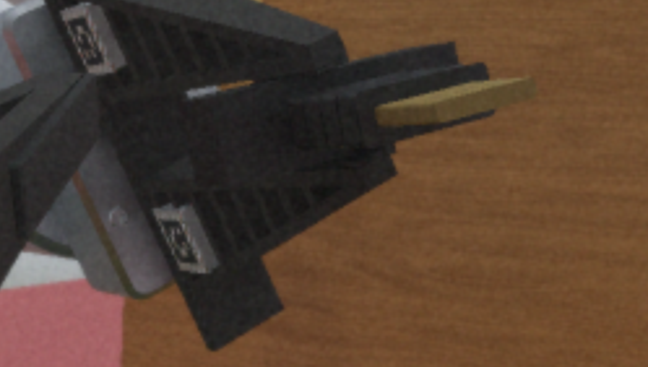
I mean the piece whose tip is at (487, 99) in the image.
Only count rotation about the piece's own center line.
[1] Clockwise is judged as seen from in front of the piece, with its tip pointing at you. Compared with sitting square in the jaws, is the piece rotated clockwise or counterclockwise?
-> clockwise
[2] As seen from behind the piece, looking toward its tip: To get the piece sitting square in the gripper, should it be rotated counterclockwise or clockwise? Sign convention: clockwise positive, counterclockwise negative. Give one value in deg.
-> 12.7
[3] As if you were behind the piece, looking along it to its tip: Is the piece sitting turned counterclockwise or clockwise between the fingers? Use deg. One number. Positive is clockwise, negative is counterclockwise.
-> -12.7
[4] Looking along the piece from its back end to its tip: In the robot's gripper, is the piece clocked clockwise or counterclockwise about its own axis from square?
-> counterclockwise
